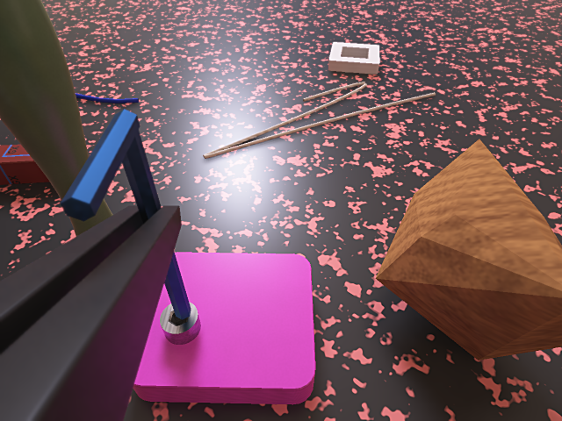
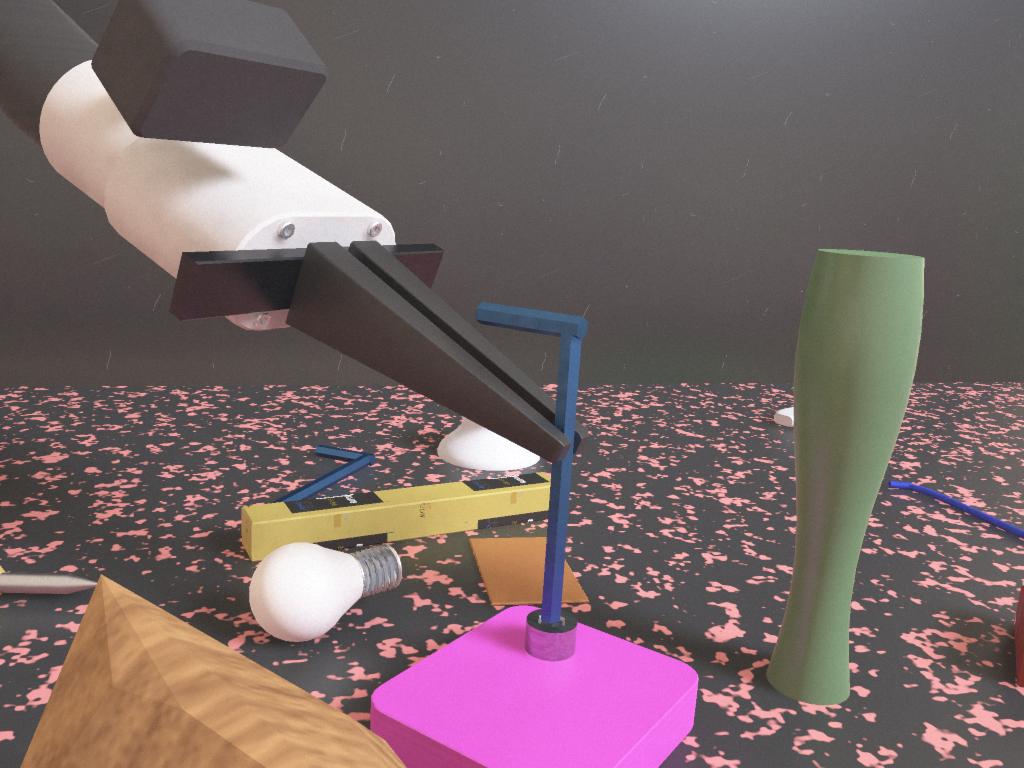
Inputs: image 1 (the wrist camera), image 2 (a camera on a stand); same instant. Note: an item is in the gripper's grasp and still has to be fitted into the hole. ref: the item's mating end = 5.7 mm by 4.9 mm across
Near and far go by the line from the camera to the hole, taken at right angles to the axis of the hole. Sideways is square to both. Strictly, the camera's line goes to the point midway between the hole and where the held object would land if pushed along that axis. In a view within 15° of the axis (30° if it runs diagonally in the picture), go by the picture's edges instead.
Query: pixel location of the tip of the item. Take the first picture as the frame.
(183, 313)

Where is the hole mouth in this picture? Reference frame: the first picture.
(178, 316)

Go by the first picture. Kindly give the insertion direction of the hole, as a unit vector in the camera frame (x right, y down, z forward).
[0.00, 0.73, 0.69]

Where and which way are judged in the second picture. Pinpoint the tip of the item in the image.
(550, 619)

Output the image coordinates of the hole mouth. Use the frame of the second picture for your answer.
(551, 620)

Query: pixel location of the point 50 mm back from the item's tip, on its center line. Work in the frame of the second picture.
(564, 430)

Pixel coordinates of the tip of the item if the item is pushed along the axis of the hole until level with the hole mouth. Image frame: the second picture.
(550, 623)

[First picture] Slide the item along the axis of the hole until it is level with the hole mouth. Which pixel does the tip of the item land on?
(184, 315)

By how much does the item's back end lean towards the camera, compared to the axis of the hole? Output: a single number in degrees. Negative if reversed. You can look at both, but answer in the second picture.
0
